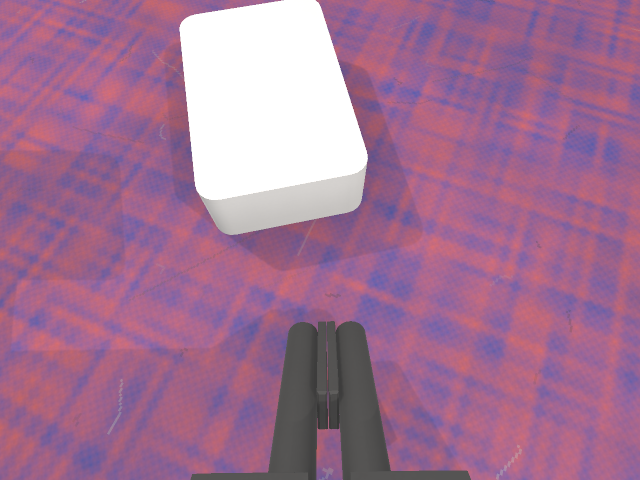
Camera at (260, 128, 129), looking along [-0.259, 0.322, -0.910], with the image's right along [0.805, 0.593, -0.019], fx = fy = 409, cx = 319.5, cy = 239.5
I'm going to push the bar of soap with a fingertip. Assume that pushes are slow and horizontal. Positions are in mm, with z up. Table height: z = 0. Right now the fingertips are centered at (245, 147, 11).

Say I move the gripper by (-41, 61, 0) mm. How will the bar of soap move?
It slides, and turns counterclockwise by about 15° (seen from above).
